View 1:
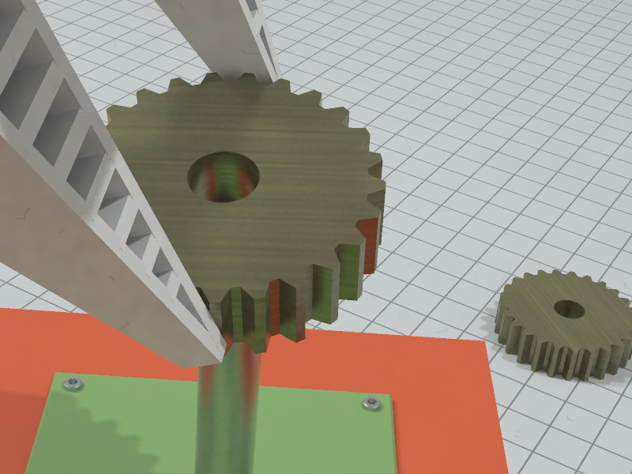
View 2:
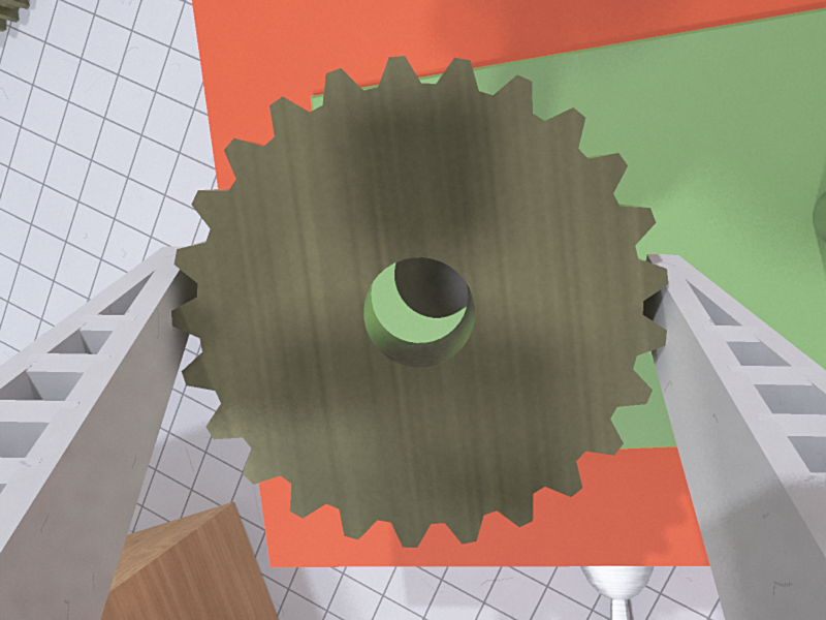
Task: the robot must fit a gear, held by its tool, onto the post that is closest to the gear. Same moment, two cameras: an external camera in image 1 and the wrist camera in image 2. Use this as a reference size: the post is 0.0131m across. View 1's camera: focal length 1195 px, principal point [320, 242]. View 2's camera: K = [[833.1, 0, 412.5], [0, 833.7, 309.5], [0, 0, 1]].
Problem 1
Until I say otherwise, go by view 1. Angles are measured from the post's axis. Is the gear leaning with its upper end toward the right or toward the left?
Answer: Its upper end is leaning toward the left.
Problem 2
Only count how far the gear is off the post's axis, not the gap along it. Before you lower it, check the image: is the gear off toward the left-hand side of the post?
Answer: Yes
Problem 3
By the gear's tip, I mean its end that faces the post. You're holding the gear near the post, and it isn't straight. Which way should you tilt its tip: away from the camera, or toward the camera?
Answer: toward
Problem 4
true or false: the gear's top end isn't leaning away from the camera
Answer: true
